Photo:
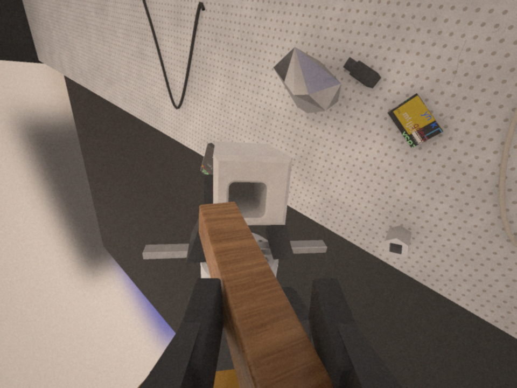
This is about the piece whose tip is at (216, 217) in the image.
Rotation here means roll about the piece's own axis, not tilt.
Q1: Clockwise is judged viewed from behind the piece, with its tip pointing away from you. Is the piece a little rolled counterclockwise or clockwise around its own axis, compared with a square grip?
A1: clockwise
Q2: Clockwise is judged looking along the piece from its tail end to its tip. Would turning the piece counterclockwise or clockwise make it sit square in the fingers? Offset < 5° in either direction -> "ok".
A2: counterclockwise
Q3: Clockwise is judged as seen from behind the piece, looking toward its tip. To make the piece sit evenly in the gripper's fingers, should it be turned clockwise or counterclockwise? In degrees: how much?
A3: counterclockwise, 10°
